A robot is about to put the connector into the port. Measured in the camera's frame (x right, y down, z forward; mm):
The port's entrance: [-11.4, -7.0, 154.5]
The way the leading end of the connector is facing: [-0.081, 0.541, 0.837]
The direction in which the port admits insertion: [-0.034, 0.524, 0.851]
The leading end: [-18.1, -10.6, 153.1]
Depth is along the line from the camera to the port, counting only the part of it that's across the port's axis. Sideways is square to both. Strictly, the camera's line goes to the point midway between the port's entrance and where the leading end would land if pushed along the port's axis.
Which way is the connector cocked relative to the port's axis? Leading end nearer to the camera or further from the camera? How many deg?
nearer, 0.9 deg

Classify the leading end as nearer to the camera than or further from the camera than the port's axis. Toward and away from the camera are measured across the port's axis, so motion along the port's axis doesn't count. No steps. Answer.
further

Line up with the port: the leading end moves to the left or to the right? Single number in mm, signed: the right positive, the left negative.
+6.4

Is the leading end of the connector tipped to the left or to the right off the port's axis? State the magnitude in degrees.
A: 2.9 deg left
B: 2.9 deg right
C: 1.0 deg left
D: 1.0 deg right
A
